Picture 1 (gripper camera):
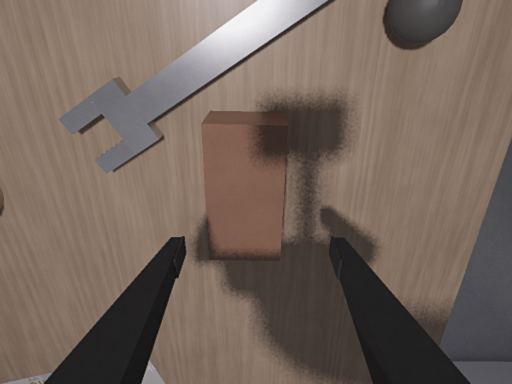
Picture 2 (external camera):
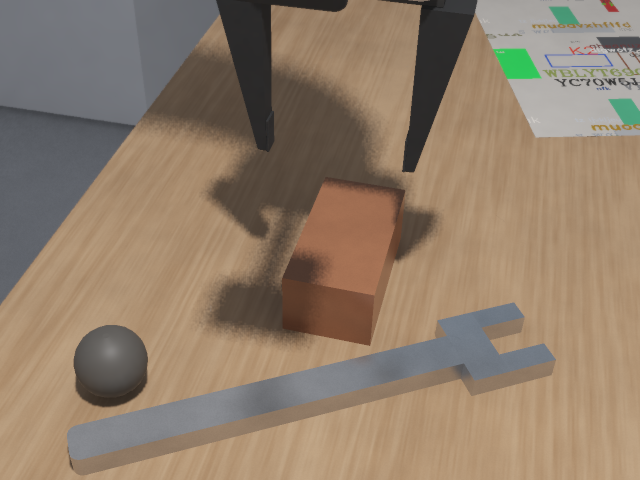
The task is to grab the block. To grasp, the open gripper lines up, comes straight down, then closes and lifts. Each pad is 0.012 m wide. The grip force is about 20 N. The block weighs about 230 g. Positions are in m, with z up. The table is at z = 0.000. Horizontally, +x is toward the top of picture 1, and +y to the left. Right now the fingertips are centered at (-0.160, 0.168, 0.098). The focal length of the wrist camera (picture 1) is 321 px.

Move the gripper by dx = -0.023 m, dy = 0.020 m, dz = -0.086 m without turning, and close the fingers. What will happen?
It's held firmly, and lifts cleanly.

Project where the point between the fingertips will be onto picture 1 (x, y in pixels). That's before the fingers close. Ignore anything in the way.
(233, 208)

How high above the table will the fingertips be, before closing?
0.012 m

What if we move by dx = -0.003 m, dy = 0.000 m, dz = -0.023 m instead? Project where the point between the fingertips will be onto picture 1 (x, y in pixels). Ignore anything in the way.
(257, 228)

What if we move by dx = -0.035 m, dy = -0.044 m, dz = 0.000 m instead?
(329, 292)
